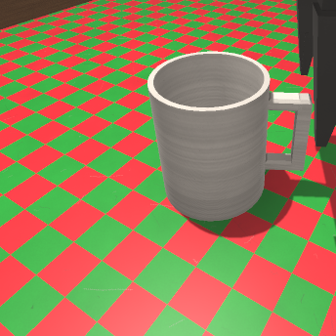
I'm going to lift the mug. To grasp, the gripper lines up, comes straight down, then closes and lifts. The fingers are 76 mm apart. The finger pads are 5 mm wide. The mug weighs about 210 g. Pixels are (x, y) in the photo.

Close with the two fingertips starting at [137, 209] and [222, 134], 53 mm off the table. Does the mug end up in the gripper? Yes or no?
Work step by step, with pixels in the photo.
Way in: clear.
The fingers overlap it by 38 mm from their tips.
Width at the pads: 6 mm
Once gripped, the pads press on it about 5° from head-on.
Weight: about 210 g
Center of mass: [221, 141], 38 mm horizontally from the middle of where it's gripped
The pads can hold that.
Answer: Yes
